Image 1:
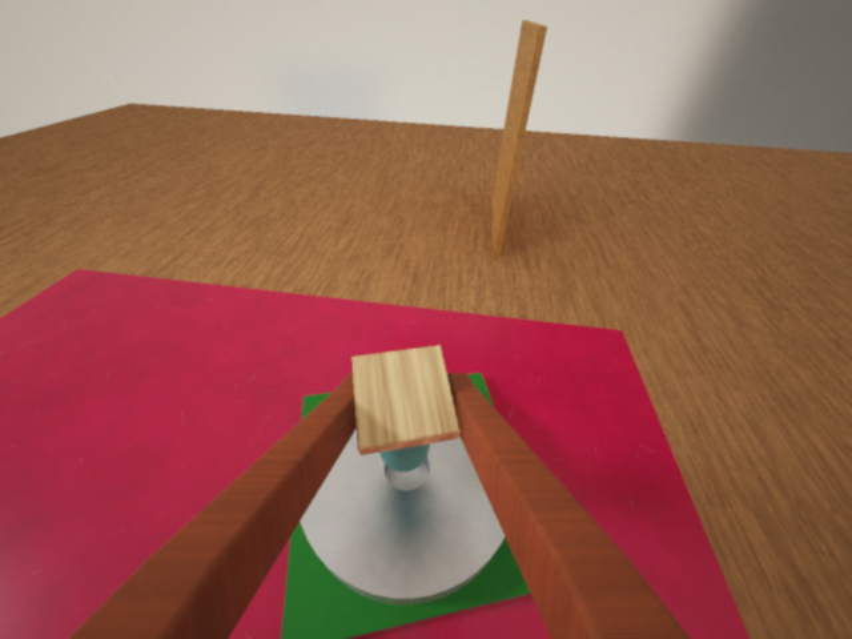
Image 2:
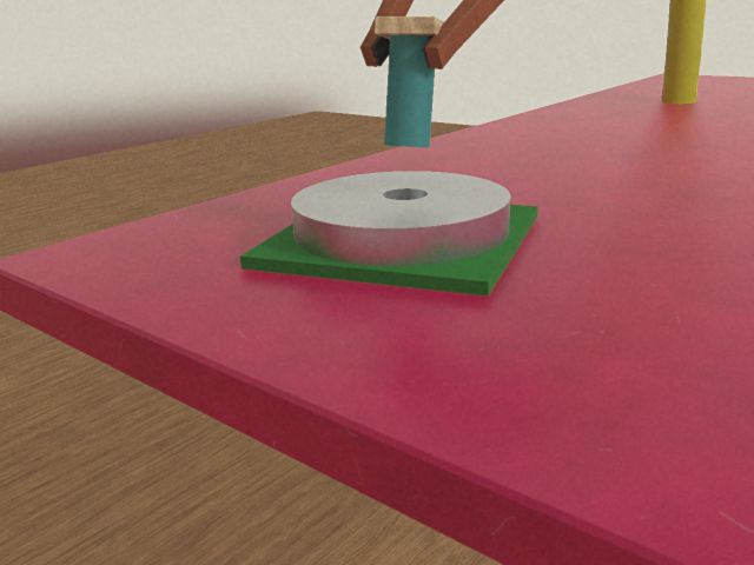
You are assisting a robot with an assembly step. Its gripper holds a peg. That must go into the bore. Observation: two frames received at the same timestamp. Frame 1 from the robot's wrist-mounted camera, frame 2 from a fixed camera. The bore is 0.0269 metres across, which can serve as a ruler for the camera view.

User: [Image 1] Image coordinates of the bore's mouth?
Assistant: [407, 466]
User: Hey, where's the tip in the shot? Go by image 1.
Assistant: [404, 444]
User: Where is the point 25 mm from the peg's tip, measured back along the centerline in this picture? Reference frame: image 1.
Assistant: [403, 430]
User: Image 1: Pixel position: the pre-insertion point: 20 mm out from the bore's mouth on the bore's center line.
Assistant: [406, 450]
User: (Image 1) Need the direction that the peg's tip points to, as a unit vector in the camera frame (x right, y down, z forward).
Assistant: [-0.05, 0.58, 0.82]
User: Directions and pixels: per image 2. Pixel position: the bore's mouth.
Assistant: [405, 194]
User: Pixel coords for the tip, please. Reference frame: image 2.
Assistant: [406, 146]
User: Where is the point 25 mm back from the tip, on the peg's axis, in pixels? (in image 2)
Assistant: [409, 102]
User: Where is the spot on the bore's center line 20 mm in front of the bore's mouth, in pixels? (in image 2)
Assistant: [404, 161]
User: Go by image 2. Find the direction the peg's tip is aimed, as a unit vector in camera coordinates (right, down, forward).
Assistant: [-0.06, 0.98, 0.19]
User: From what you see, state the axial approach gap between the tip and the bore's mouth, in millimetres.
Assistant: 28.4
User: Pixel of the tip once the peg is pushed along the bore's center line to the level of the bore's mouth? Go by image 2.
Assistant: [407, 194]
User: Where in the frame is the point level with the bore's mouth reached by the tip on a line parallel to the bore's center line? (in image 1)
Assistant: [404, 467]
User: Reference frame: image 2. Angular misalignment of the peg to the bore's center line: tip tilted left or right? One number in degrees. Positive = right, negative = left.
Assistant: -4.9
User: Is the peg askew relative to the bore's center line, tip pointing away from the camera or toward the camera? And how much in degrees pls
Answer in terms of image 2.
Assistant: 10.6 degrees toward
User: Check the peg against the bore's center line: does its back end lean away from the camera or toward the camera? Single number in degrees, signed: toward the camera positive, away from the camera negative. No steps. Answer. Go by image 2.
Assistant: -10.6
